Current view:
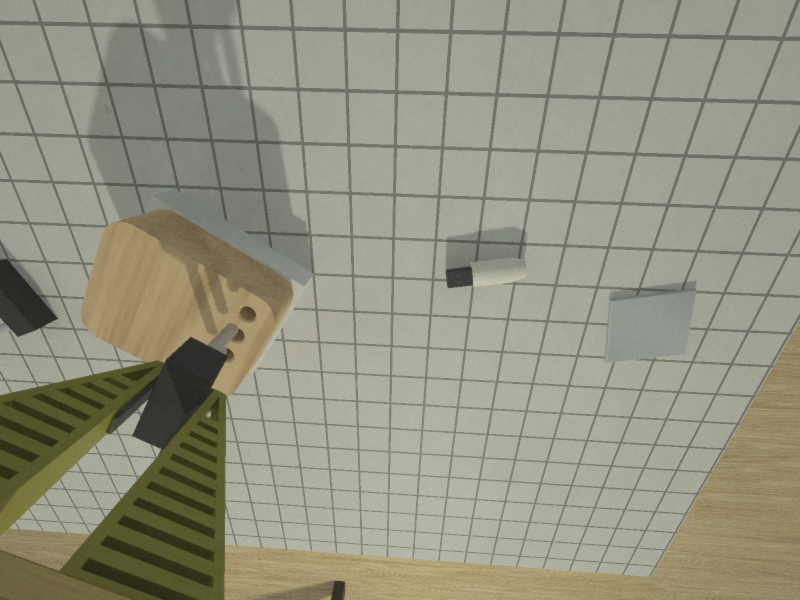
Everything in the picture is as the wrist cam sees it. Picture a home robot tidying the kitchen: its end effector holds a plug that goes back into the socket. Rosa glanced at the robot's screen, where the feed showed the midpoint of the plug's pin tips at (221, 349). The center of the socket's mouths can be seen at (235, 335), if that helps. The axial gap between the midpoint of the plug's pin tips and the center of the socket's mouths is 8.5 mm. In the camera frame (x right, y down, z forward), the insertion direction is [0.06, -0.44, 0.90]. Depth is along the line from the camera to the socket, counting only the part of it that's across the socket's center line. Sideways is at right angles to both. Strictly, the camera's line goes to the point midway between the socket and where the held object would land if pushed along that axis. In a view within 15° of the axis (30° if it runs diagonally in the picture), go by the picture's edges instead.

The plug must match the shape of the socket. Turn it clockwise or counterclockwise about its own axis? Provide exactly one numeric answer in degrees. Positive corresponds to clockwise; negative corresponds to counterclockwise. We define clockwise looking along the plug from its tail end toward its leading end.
0

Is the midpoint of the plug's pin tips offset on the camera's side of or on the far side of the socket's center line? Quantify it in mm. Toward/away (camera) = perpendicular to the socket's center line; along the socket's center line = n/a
3.0 mm to the far side

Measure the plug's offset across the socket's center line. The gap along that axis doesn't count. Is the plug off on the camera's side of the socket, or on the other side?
the other side

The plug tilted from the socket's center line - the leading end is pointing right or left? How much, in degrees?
1° left

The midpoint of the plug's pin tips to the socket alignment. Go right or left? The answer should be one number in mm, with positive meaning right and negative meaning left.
+0.4
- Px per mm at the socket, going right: 2.5
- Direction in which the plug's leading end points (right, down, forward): [0.04, -0.44, 0.90]
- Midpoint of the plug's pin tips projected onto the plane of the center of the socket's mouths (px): (231, 338)
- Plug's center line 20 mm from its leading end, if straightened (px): (192, 381)
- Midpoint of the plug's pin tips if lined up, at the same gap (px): (225, 346)
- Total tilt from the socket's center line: 1°
